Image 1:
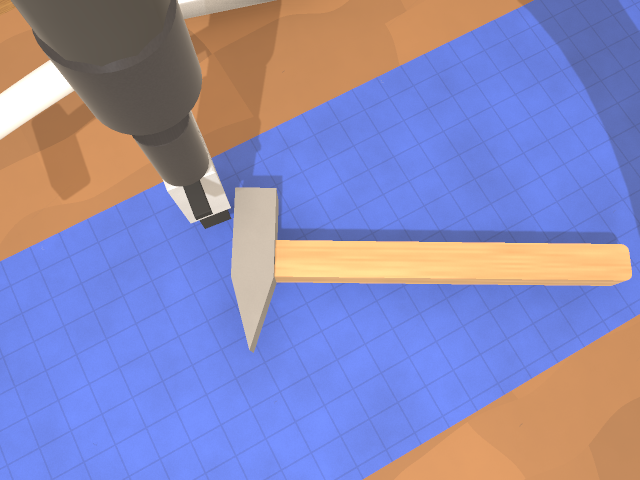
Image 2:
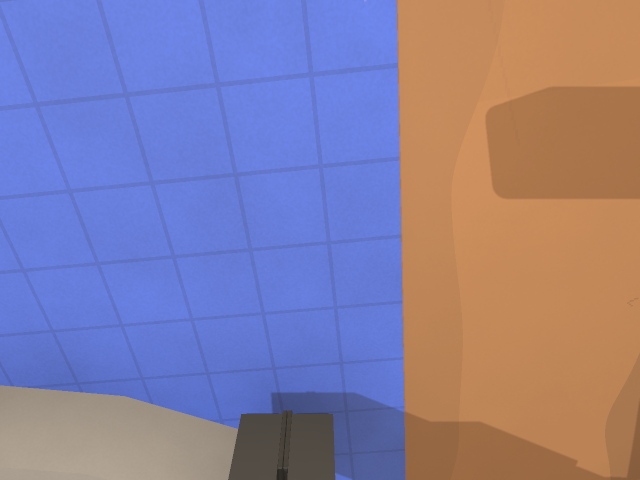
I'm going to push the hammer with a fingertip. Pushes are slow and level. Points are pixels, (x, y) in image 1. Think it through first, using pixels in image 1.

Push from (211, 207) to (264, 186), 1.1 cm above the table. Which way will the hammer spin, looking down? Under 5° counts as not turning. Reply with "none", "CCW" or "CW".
Center of mass: (280, 255)
Looking along the push, its line passes 5.3 cm left of the center of mass.
Pushing on the left turns it clockwise.
Answer: CW
